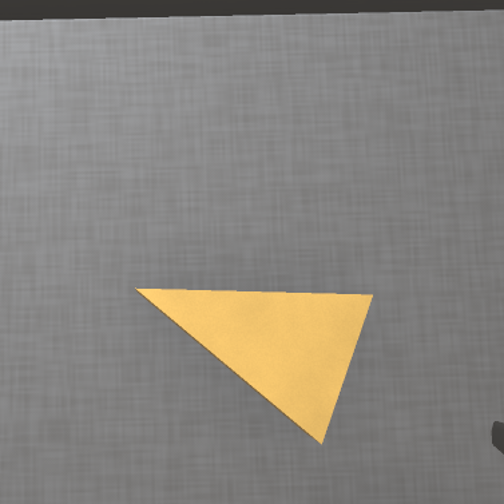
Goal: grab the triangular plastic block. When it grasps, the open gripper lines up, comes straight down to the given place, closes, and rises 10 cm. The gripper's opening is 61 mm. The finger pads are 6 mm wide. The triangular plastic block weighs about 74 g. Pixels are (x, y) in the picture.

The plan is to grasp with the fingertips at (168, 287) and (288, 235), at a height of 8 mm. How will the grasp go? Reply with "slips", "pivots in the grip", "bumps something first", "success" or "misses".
bumps something first
